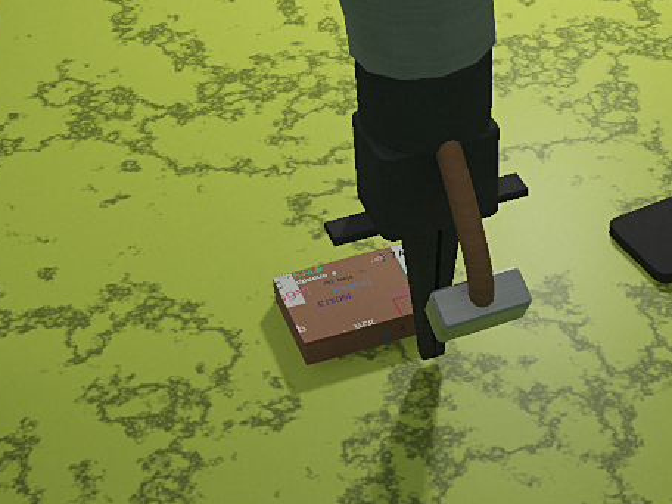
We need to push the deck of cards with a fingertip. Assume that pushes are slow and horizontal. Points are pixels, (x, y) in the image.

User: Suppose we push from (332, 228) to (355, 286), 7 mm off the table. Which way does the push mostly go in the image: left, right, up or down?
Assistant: down

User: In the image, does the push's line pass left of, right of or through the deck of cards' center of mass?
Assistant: Through it

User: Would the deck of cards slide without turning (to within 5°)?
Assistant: Yes.
